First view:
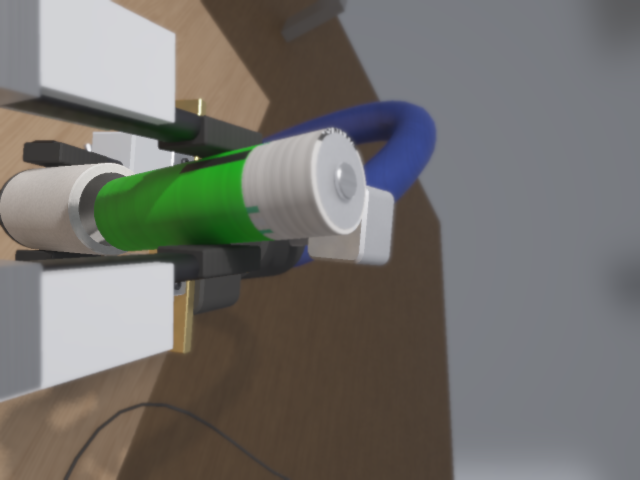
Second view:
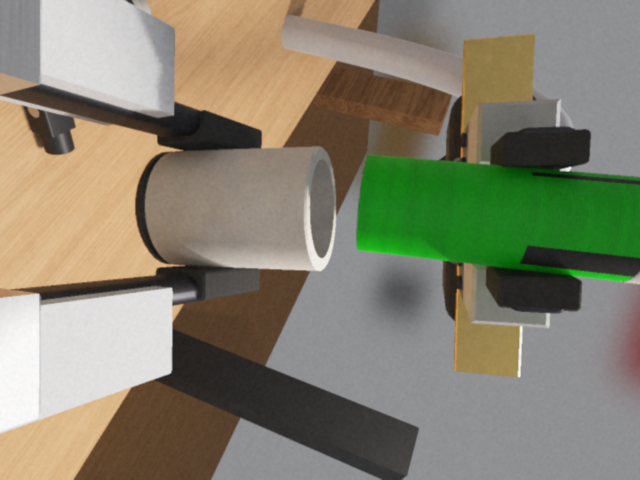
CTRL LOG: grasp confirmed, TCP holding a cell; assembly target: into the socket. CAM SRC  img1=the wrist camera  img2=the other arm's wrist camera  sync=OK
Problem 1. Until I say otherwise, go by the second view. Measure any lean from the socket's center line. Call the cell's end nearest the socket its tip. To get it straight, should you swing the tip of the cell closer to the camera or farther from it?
farther
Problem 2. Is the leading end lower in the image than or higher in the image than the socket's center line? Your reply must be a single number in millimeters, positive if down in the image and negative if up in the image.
-1
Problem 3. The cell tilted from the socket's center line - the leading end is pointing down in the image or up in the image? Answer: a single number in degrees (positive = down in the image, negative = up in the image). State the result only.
-6
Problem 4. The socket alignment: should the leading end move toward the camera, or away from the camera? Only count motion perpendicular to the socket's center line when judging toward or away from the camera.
toward
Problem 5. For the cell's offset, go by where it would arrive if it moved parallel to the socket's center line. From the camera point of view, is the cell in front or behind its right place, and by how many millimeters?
Behind, 1 mm
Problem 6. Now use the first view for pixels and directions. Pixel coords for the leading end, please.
[129, 214]
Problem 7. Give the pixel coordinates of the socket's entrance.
[114, 209]
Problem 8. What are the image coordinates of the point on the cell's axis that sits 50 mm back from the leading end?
[264, 193]
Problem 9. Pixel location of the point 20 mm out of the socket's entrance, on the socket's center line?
[161, 209]
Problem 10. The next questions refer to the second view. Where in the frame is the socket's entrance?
[323, 209]
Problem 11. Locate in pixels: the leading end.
[362, 202]
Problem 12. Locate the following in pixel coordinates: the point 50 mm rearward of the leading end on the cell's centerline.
[609, 227]
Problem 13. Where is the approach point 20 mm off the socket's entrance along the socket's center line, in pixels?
[415, 209]
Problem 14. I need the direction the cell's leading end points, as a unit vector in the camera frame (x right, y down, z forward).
[-0.98, -0.12, 0.17]
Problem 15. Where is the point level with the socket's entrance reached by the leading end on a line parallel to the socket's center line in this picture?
[324, 202]
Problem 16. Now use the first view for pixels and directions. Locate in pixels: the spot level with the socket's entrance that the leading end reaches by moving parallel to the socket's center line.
[110, 214]
